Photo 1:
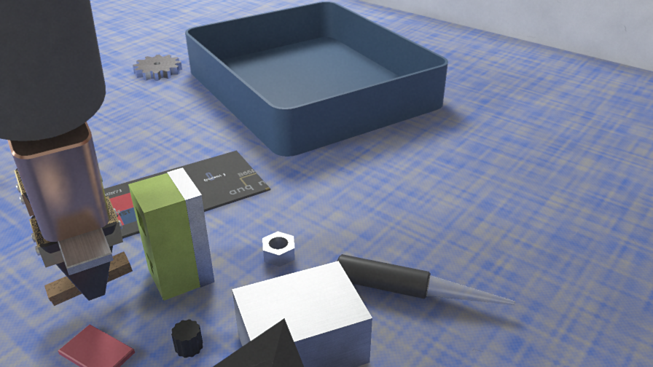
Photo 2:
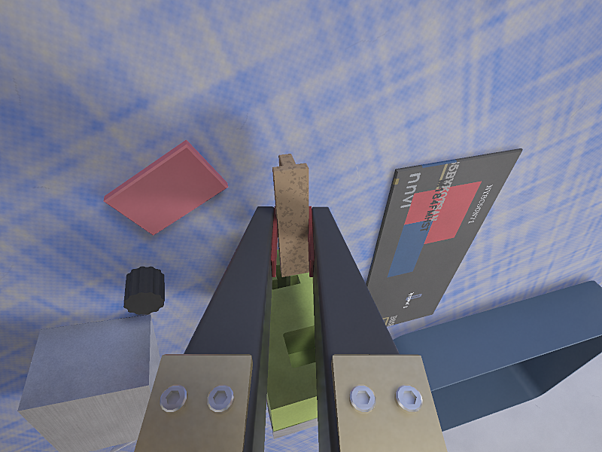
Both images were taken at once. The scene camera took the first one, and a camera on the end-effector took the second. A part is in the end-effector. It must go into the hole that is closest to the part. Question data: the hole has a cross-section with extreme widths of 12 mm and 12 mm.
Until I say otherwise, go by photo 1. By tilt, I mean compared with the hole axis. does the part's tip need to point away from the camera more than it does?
yes
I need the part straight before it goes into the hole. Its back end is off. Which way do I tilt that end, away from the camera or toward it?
Toward the camera.
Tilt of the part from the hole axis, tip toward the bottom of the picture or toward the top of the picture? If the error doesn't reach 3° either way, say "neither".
Up
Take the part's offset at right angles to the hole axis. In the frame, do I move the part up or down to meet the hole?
down
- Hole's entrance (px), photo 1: (150, 265)
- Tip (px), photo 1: (129, 262)
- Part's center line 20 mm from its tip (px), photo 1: (94, 278)
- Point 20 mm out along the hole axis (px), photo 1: (116, 277)
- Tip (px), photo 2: (292, 265)
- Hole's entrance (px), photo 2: (283, 275)
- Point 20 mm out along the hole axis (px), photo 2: (282, 242)
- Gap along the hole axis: 11 mm
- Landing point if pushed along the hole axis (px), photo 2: (292, 282)
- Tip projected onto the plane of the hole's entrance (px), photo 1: (148, 256)
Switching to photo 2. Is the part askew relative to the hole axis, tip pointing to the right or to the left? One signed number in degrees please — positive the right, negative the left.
2
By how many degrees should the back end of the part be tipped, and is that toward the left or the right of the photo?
2°, toward the right.
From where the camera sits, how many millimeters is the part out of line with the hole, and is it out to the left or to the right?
4 mm, to the right
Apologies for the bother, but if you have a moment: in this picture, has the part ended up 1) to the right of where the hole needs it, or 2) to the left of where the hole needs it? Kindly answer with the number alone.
1
